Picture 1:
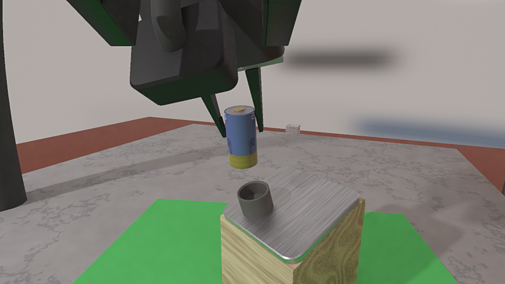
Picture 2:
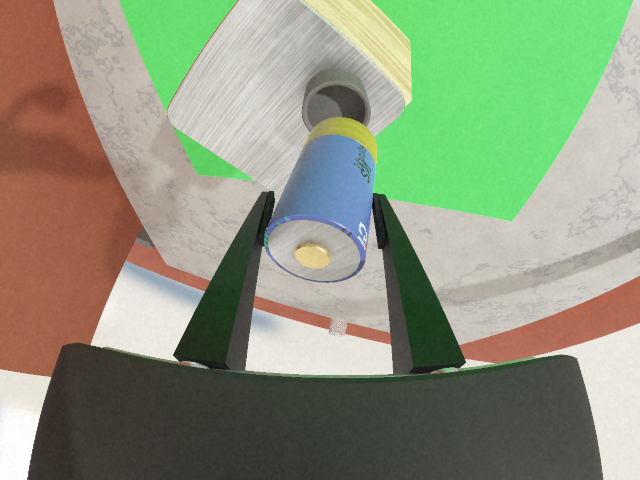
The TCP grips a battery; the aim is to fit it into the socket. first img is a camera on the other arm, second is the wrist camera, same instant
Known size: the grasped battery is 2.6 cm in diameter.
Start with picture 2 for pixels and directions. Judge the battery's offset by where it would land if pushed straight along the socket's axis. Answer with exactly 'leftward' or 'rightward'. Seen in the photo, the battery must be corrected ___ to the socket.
leftward

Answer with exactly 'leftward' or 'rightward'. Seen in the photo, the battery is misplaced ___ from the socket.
rightward

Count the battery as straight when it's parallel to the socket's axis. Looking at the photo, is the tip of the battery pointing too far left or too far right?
It's pointing too far right.

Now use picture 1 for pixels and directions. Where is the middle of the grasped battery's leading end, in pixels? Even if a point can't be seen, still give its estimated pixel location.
(243, 162)

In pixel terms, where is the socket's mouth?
(252, 190)

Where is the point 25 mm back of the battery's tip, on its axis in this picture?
(241, 137)

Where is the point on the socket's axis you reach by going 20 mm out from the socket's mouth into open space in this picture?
(247, 172)

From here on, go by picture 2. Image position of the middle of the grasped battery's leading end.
(342, 148)

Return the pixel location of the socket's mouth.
(336, 113)

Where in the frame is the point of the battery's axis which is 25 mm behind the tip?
(330, 190)

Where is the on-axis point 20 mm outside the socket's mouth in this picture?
(337, 133)

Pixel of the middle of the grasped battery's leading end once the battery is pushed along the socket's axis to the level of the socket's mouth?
(339, 113)

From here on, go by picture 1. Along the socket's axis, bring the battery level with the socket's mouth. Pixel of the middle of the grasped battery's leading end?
(251, 190)
